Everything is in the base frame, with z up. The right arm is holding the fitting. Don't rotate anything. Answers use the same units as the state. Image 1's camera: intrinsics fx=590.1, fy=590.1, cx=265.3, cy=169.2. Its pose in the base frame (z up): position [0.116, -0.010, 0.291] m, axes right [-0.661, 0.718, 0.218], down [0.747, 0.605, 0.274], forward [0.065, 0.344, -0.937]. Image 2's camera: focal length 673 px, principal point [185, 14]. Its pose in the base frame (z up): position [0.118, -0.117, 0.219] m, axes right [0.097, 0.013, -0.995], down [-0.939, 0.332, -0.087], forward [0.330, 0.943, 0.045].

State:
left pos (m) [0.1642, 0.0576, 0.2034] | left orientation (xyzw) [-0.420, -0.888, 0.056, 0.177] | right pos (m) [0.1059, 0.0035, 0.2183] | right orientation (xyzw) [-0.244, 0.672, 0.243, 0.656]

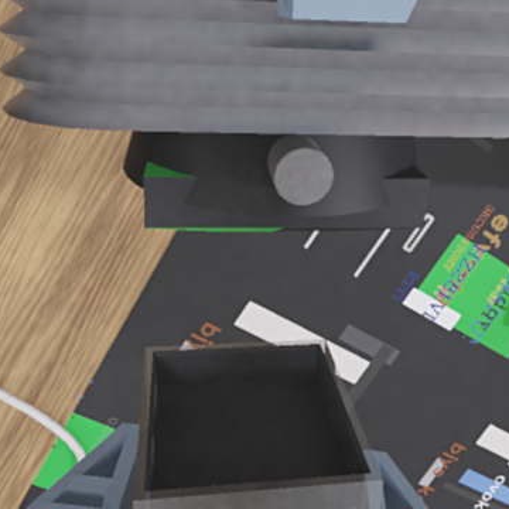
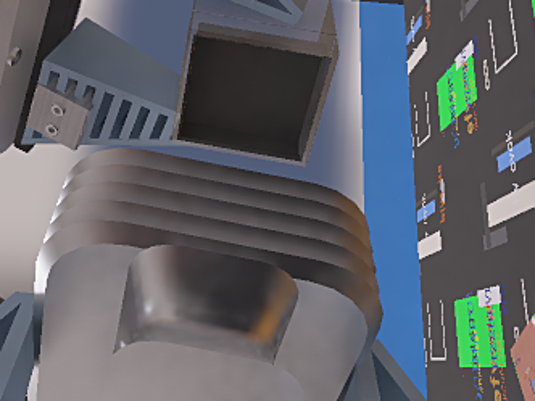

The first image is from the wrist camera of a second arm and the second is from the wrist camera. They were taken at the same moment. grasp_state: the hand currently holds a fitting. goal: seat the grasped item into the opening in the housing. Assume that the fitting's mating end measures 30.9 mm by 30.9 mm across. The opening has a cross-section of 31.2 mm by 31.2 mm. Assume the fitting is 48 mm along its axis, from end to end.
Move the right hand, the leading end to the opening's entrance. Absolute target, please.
[0.1345, 0.0277, 0.2092]
